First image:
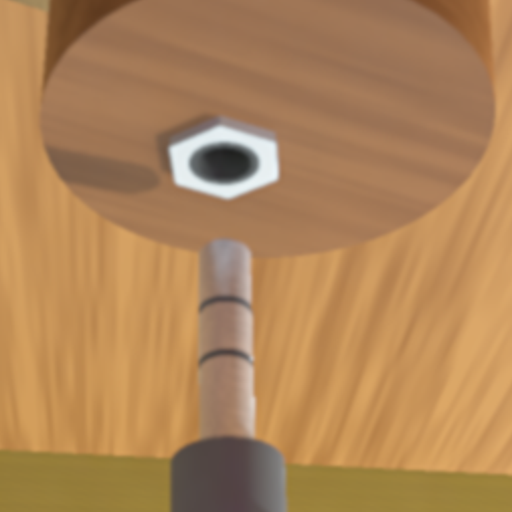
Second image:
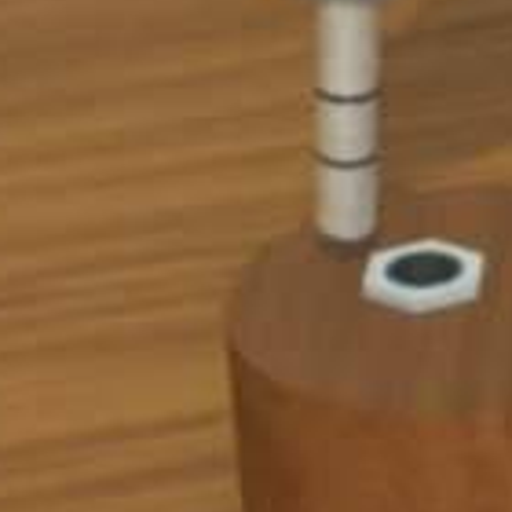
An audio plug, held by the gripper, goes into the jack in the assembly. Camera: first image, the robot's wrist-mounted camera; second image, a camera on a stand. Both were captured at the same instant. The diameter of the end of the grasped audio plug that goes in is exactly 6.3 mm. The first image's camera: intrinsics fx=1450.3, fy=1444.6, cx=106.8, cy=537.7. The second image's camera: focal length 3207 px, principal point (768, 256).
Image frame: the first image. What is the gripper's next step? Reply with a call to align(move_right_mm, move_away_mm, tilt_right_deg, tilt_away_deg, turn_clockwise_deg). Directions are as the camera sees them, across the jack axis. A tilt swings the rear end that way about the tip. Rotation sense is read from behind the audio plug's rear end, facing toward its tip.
align(-0.2, -8.4, -2, 4, 0)
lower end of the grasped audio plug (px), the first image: (223, 249)
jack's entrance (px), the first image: (224, 163)
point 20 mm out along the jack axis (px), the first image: (220, 309)
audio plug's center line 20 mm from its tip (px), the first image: (225, 388)
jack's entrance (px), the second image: (424, 269)
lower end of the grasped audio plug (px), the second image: (346, 231)
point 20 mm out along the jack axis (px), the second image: (413, 102)
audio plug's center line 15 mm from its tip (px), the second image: (346, 104)
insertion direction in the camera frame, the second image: [0.01, 0.89, 0.46]
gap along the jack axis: 6.5 mm
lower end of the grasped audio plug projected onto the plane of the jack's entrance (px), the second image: (350, 285)
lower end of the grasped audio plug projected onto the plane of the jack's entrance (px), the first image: (224, 204)
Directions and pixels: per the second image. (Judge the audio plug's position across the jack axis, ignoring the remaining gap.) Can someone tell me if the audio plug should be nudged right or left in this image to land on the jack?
It should be nudged right.
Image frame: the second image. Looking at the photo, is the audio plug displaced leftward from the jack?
Yes
